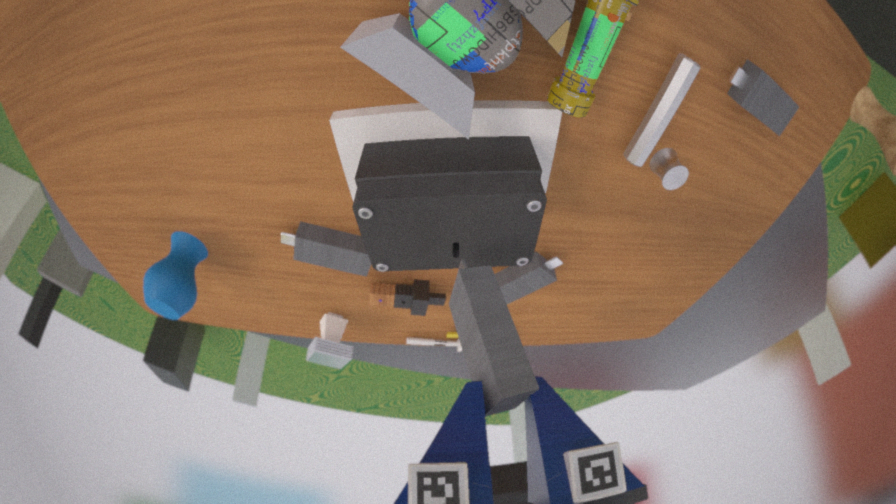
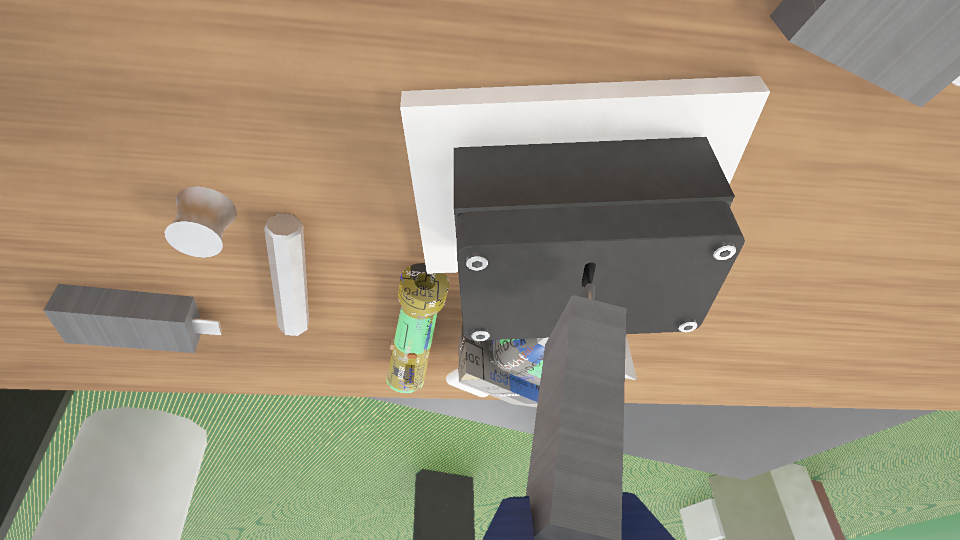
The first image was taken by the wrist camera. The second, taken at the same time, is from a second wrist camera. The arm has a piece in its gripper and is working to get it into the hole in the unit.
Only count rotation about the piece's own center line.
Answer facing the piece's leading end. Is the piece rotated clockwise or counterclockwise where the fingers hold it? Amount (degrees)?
11.3° counterclockwise
